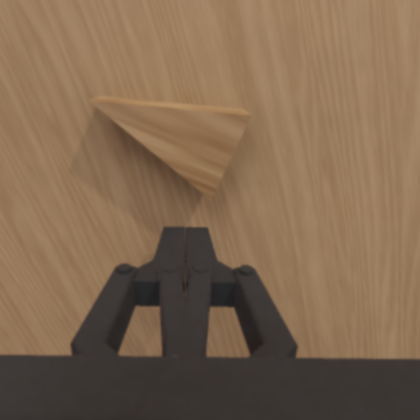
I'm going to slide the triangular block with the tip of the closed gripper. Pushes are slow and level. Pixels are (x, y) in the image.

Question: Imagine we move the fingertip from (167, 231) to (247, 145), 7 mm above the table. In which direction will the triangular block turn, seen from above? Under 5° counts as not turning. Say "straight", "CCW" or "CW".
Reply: CCW
